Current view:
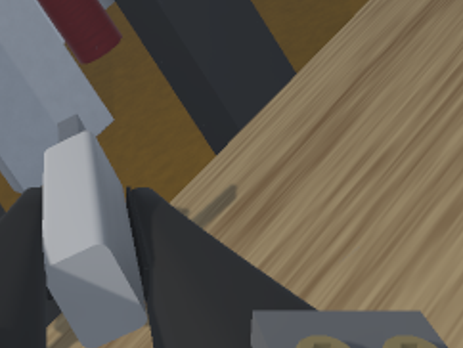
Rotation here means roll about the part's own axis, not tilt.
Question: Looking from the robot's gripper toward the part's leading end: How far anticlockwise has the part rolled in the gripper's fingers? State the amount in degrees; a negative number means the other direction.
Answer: 28
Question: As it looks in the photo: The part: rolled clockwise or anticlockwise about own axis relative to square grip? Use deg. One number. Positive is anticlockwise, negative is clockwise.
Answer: 28
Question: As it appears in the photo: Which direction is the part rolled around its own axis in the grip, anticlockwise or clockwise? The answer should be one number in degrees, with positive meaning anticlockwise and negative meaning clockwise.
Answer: 28
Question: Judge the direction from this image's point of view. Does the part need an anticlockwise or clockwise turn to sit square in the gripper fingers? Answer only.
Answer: Clockwise
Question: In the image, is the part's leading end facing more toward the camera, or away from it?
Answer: Away
